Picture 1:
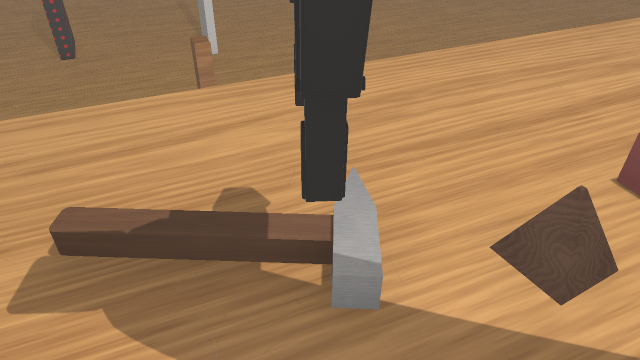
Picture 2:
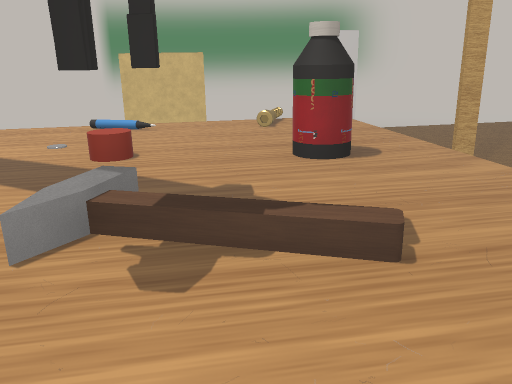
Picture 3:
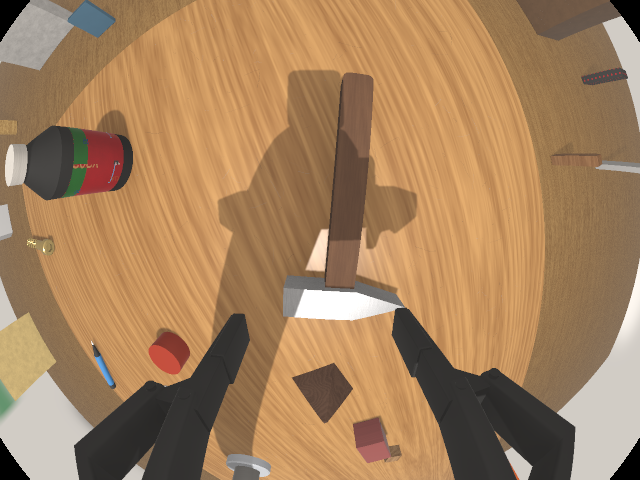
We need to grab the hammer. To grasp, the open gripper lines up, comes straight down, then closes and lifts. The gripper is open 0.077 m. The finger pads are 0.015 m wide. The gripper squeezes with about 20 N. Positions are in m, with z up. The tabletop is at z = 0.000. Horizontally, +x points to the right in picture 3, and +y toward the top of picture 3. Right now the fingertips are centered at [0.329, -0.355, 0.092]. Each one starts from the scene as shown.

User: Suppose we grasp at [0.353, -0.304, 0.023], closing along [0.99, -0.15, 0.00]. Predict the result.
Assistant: The fingers miss it, and close on air.

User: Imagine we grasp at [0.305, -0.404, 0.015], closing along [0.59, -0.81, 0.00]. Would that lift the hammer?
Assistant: No

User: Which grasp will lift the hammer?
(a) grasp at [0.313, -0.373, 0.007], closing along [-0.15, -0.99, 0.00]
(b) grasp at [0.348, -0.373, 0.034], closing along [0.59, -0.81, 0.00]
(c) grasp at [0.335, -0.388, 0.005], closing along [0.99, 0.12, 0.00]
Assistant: (a)
